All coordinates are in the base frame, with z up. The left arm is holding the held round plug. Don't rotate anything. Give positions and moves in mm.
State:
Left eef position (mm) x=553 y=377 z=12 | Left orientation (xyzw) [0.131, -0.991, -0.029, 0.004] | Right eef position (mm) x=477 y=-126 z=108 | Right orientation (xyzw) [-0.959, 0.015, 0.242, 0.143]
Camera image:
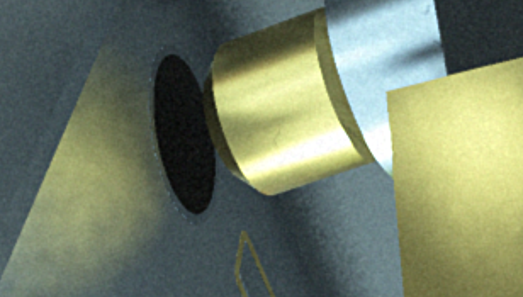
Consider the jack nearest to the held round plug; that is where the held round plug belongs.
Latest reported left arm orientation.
[0.131, -0.991, -0.029, 0.004]
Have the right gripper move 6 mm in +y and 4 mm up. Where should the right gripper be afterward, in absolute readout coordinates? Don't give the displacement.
x=477 y=-120 z=112
